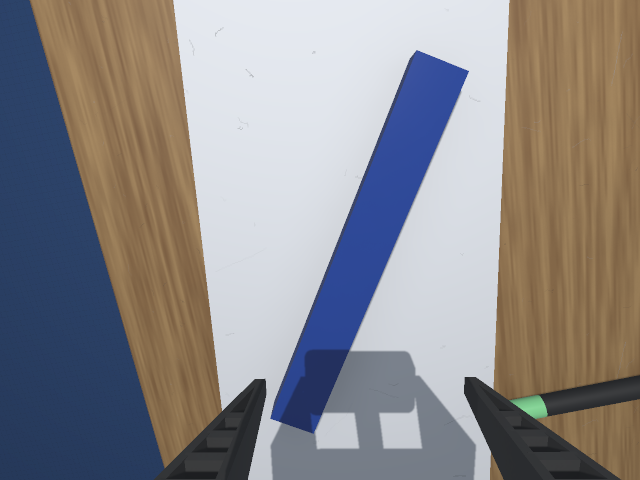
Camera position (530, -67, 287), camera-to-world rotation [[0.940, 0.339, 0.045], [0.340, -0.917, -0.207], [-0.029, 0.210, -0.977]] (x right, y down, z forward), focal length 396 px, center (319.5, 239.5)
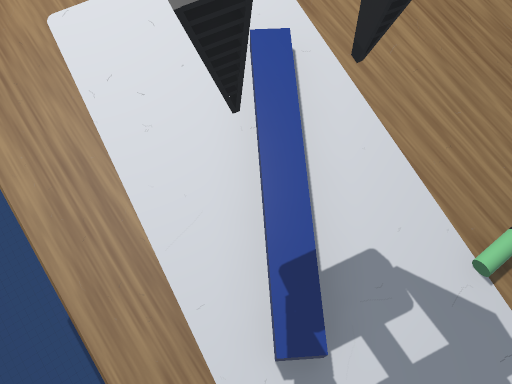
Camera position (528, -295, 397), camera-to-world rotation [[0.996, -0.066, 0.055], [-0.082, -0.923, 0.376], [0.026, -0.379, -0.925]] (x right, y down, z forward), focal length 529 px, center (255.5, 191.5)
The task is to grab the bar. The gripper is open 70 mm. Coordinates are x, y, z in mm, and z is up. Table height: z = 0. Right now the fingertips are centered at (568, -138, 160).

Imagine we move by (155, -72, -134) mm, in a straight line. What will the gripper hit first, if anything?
Nothing

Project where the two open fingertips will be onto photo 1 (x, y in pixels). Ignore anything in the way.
(462, 432) and (558, 432)

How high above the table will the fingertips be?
26 mm

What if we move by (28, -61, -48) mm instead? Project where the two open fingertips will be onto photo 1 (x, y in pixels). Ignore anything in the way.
(295, 449) and (433, 449)
